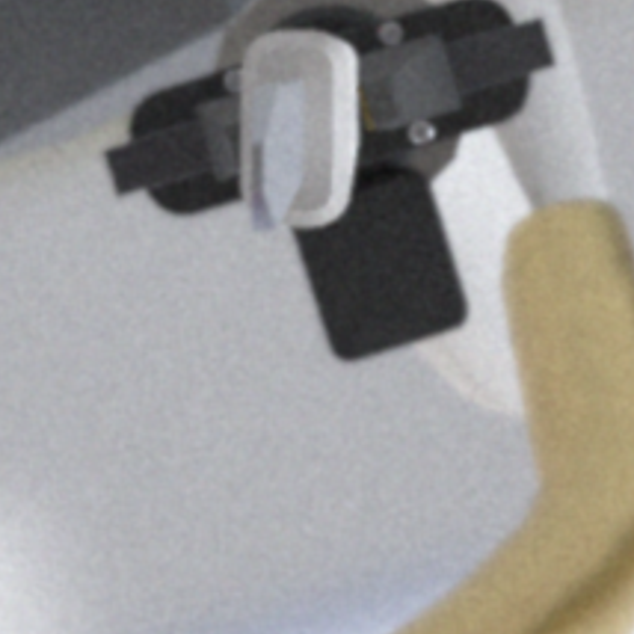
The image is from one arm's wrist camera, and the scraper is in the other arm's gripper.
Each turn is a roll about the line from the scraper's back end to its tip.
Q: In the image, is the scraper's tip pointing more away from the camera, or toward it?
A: toward
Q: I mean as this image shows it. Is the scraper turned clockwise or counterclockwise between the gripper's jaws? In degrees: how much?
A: 18° clockwise
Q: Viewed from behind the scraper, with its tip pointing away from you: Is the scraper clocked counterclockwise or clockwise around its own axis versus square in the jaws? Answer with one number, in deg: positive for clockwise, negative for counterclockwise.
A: -18
